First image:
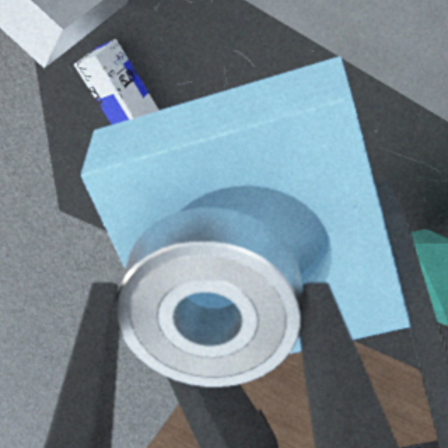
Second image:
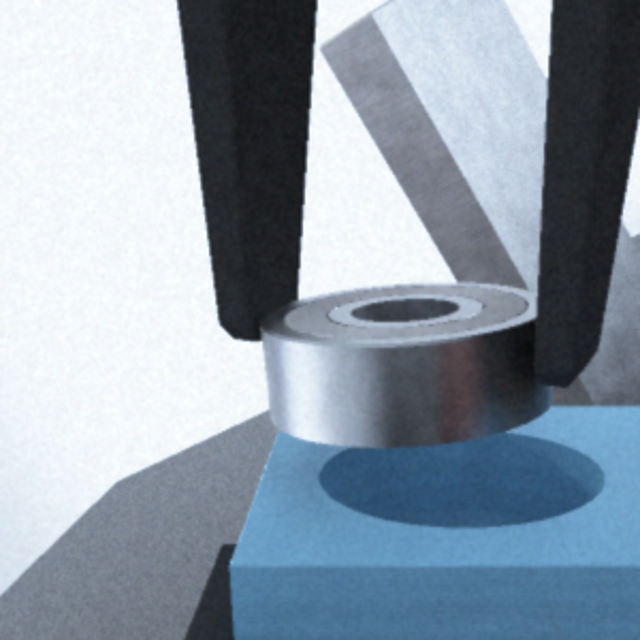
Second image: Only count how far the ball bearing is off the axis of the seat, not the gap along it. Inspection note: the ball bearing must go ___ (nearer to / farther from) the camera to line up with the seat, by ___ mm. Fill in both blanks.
Nearer to, 2 mm
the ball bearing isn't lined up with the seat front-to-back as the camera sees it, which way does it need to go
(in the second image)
forward, toward the camera
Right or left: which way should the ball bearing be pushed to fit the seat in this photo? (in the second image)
It should be pushed to the right.
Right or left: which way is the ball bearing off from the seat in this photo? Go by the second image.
It's off to the left.
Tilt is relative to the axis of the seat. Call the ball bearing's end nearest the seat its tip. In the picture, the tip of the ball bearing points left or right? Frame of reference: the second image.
right
